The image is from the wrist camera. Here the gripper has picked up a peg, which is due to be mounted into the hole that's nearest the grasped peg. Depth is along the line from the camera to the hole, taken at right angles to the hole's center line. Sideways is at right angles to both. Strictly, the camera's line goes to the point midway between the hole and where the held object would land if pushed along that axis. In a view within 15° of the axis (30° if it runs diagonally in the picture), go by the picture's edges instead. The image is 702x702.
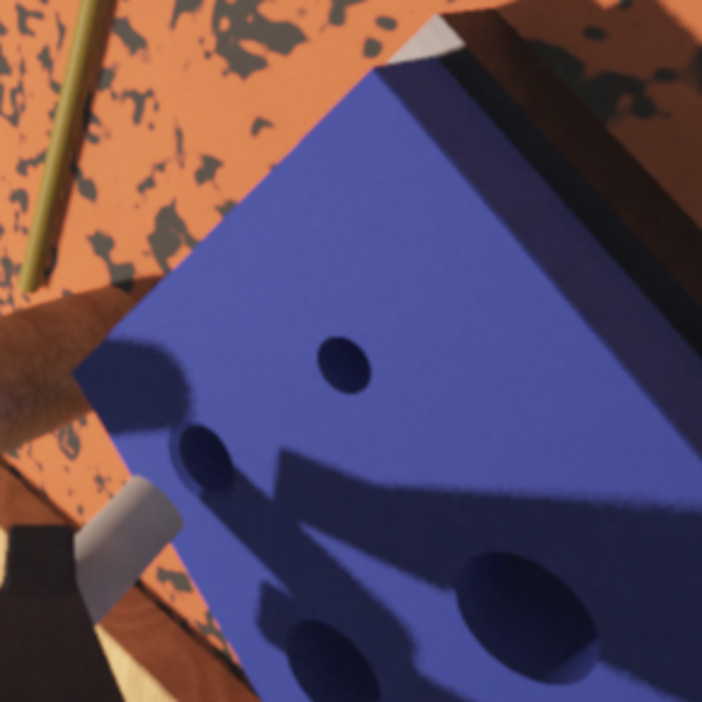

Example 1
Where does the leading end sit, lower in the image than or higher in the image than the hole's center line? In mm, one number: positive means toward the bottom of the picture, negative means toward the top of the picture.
+2.2
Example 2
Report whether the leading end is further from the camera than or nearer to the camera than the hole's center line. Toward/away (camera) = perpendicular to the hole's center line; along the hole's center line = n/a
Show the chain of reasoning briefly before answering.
Leading end at [156, 503], hole at [200, 461]
Gap along the axis ≈ 9.6 mm
Pushed straight in, it lands at [194, 480]
Its miss has a component of 15.5 px further from the camera
Scale that way ≈ 3.67 px/mm
Offset = 15.5 / 3.67 = 4.2 mm
Answer: further
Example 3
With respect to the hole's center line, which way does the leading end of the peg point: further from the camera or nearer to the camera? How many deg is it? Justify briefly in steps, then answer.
If it were straight, the peg would be seen about 53° from end-on
It's seen about 70° from end-on
Its back end leans 70 - 53 = 17° further from the camera, so its leading end points nearer to the camera
Answer: 17° nearer
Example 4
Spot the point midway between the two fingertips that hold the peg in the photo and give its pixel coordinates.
[39, 615]
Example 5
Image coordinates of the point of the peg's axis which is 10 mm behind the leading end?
[117, 545]
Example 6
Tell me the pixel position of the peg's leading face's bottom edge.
[181, 529]
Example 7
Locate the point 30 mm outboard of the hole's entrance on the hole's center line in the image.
[71, 536]
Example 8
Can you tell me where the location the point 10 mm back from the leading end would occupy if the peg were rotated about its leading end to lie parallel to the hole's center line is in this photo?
[114, 528]
